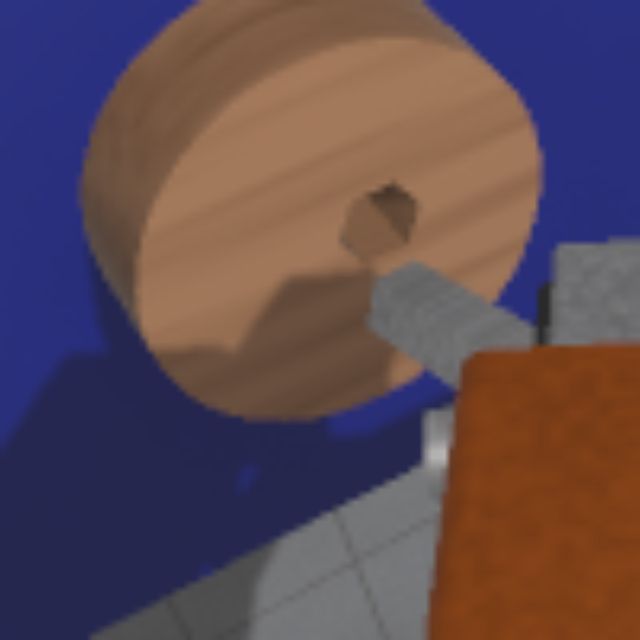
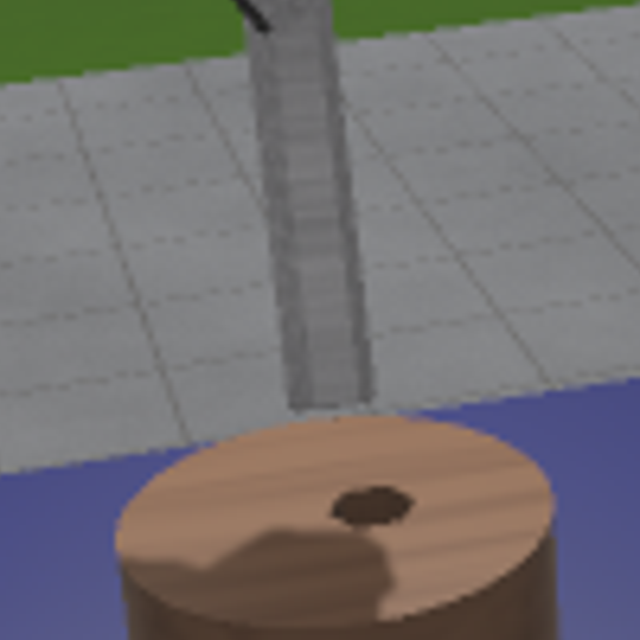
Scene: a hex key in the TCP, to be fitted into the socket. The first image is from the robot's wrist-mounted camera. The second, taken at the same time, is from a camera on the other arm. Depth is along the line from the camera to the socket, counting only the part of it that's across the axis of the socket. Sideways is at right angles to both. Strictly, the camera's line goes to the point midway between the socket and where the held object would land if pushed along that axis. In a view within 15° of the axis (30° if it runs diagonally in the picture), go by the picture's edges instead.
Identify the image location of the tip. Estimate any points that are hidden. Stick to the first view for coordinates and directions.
(406, 304)
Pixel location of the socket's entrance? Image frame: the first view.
(379, 223)
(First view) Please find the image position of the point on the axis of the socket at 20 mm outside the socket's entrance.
(478, 339)
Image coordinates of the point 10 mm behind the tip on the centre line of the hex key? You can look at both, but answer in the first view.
(449, 331)
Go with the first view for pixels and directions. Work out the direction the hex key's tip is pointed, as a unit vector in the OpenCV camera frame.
[-0.49, -0.31, 0.82]
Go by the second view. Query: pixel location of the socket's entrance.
(372, 506)
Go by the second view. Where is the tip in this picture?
(332, 406)
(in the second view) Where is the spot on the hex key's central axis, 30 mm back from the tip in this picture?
(297, 101)
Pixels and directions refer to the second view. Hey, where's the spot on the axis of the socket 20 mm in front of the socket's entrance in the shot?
(357, 323)
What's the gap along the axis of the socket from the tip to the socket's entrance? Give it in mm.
12 mm
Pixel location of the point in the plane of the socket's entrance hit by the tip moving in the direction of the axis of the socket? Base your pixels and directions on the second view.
(341, 512)
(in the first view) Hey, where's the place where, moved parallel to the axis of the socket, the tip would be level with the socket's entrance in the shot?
(352, 238)
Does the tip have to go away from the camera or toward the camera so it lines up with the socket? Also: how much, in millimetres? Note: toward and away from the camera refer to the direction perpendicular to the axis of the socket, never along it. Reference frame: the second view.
away, 1 mm
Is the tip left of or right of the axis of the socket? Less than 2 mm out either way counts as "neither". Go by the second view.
left
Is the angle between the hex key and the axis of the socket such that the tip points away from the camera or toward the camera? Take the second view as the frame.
toward
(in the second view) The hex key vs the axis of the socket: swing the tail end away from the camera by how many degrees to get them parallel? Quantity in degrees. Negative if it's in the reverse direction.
-22
